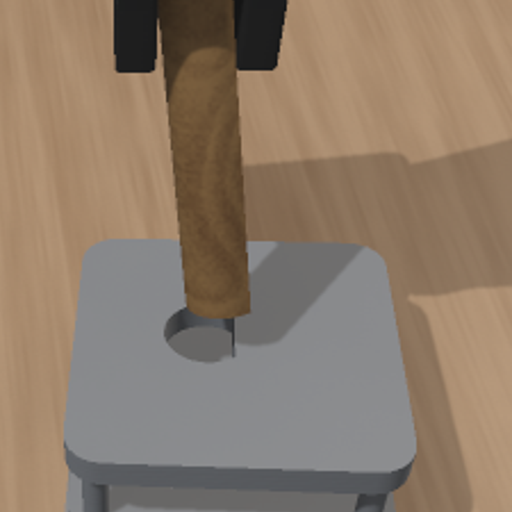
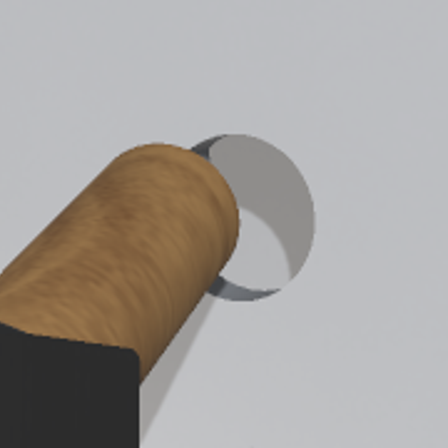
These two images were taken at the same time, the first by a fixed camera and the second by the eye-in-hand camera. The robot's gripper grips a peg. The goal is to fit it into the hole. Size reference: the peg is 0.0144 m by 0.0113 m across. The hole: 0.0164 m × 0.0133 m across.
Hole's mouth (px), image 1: [207, 332]
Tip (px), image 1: [225, 299]
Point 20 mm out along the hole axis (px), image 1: [213, 248]
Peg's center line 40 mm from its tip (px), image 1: [209, 78]
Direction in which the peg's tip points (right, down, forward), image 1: [0.14, 0.82, 0.56]
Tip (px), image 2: [164, 217]
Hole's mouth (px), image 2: [235, 218]
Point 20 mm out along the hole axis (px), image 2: [140, 252]
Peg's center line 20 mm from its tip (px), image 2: [90, 305]
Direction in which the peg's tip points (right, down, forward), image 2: [0.38, -0.46, 0.81]
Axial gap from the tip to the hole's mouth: 1.0 cm
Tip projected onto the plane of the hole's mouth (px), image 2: [208, 203]
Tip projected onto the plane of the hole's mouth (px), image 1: [222, 338]

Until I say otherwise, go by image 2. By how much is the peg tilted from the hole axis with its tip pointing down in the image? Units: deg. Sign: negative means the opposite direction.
-15

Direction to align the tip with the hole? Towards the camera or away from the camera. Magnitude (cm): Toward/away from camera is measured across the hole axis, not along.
Towards, 0.2 cm

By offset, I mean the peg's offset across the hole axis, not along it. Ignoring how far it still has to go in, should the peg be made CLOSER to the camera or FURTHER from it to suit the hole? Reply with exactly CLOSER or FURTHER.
CLOSER

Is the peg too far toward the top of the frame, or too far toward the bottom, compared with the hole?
Too far toward the top

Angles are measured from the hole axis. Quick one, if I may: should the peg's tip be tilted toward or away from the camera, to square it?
Toward

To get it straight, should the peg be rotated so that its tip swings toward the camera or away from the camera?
Toward the camera

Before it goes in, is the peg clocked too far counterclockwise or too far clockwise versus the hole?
counterclockwise

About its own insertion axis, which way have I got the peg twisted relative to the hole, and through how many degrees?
Counterclockwise, through 3 degrees.
